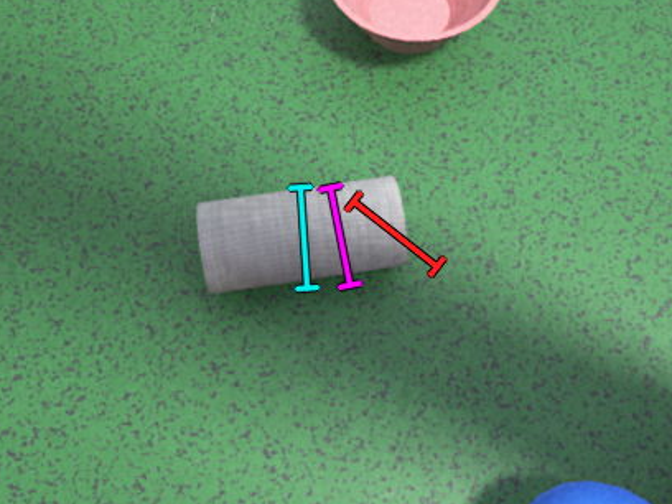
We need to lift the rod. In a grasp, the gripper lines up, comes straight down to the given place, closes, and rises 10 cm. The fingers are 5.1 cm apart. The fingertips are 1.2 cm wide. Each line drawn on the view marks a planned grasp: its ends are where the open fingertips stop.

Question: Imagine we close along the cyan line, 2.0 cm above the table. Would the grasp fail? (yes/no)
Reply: no
